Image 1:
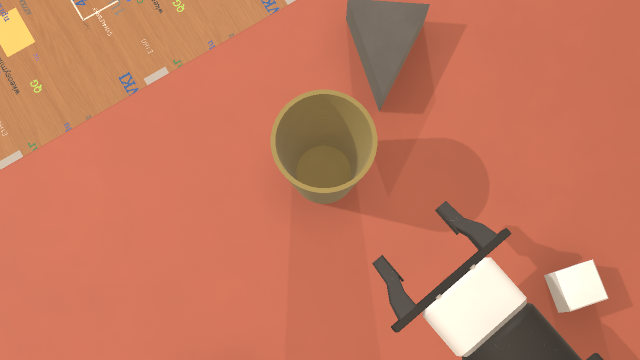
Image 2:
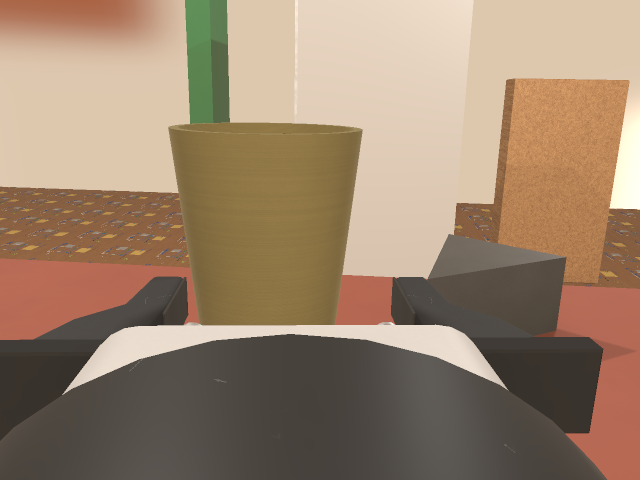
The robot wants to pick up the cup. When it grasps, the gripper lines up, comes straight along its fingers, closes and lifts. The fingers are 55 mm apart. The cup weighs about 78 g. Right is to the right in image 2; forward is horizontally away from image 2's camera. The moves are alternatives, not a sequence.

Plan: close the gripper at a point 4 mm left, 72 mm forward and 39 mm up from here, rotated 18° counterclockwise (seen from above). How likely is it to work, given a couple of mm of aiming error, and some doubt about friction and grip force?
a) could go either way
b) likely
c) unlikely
c

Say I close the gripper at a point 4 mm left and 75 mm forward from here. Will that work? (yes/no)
no
